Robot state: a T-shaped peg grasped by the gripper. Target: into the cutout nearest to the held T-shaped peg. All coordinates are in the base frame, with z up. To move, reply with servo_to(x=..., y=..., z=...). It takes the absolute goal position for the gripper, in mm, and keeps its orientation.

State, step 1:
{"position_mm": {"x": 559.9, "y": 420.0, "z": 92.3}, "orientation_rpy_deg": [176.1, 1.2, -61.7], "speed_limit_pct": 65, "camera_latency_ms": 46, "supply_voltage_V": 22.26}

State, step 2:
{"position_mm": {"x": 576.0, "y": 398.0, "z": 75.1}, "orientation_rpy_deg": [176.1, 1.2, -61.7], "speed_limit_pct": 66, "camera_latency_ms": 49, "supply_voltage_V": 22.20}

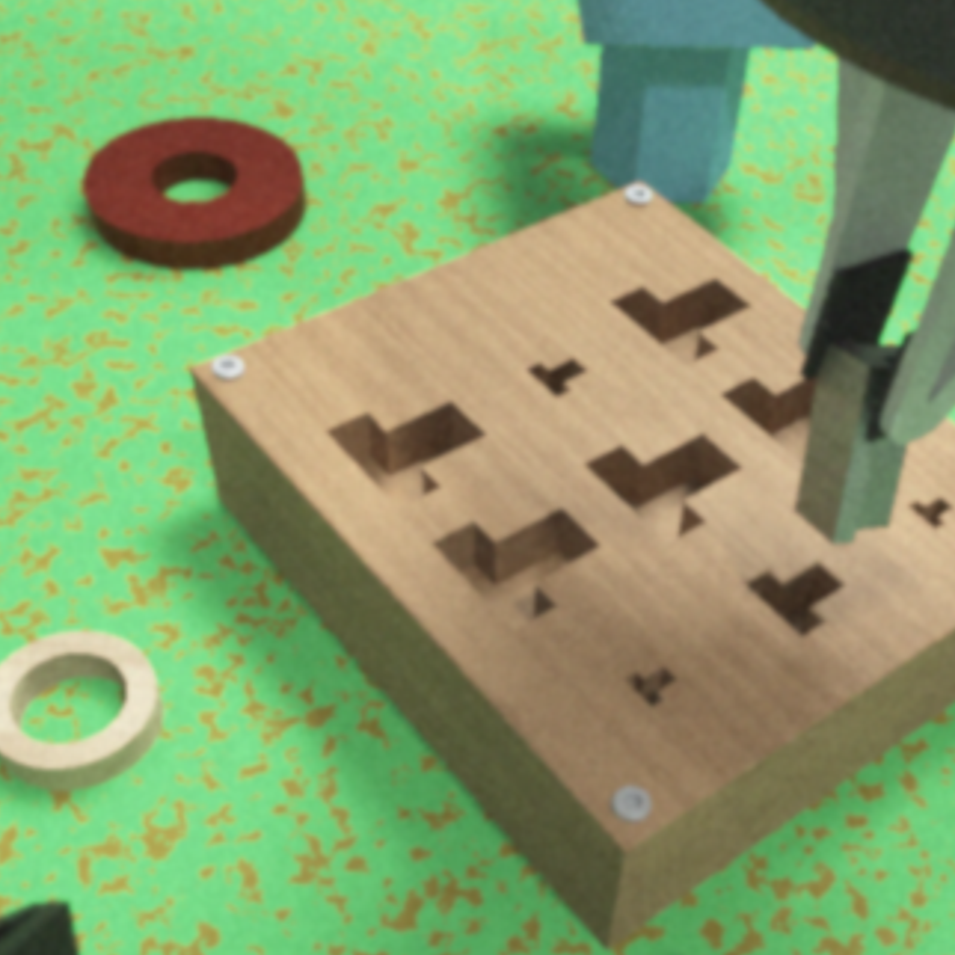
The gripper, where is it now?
{"x": 576.0, "y": 398.0, "z": 75.1}
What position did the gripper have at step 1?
{"x": 559.9, "y": 420.0, "z": 92.3}
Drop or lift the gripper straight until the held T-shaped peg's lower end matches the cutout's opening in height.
servo_to(x=576.0, y=398.0, z=52.8)
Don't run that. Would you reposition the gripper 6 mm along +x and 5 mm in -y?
servo_to(x=582.0, y=393.0, z=75.1)
